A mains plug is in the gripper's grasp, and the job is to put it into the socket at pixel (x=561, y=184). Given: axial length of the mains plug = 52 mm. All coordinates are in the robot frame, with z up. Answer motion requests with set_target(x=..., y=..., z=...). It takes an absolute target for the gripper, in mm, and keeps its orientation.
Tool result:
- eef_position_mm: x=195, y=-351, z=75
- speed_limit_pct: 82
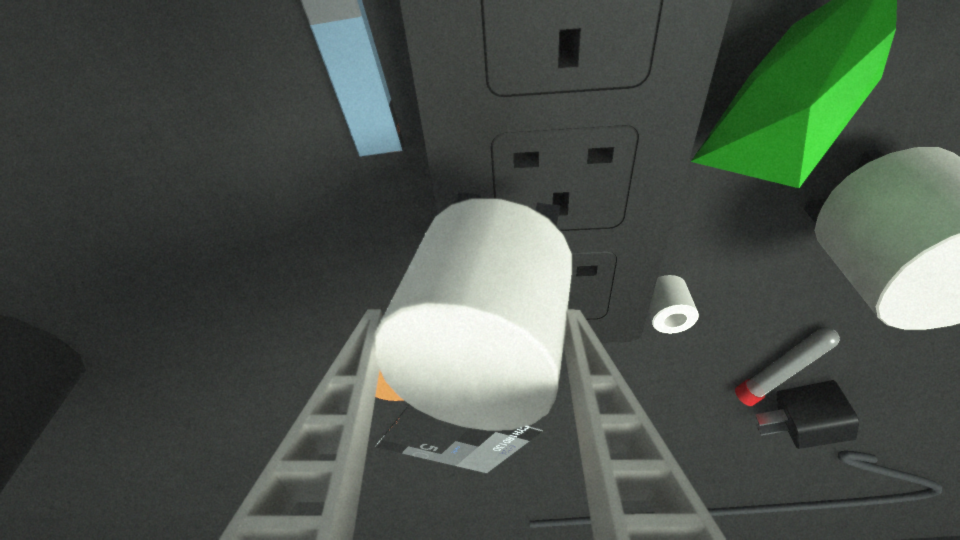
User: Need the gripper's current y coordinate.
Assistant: -351 mm

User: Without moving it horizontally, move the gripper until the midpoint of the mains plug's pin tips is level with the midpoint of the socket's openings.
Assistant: set_target(x=195, y=-351, z=57)
